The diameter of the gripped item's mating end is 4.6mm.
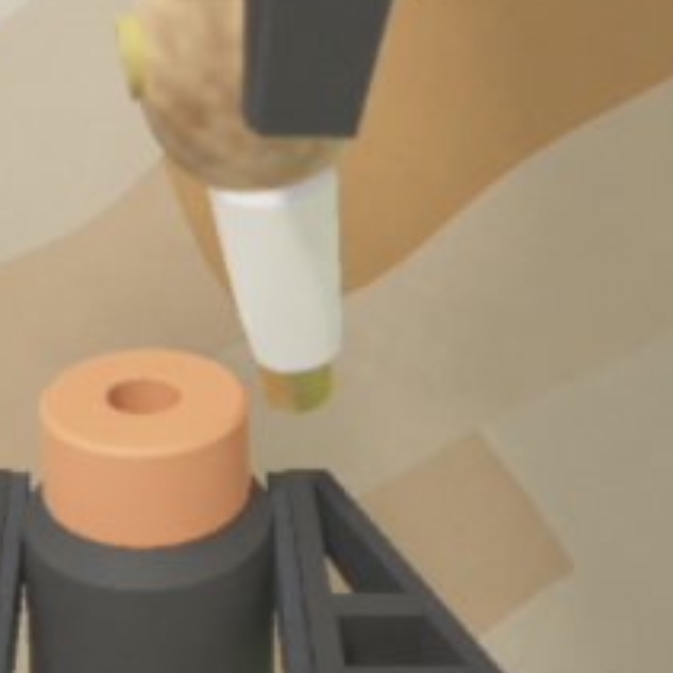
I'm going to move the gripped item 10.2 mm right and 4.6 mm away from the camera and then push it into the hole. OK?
Not yet. That move goes the wrong way. Swing the gripped item's tail end 7° right and 14° away from the camera, pivoting on its tip. Move the gripped item 10.2 mm left and 4.6 mm away from the camera. Then guide it straight in.
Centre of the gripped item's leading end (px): (297, 388)
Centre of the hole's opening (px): (143, 394)
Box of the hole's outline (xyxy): [106, 376, 180, 413]
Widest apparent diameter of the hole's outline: 74 px
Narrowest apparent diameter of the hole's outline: 37 px
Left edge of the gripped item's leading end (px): (261, 392)
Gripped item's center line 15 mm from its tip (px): (267, 189)
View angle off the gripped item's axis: 49°
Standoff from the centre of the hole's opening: 2.8 mm
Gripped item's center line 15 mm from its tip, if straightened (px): (294, 162)
